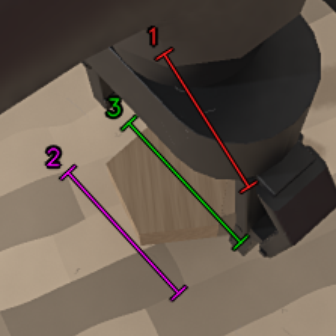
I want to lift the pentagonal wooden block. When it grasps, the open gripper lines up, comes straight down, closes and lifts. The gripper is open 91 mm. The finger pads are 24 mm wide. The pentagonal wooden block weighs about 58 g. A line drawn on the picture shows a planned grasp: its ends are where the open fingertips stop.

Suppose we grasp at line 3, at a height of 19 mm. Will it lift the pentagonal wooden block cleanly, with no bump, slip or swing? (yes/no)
yes
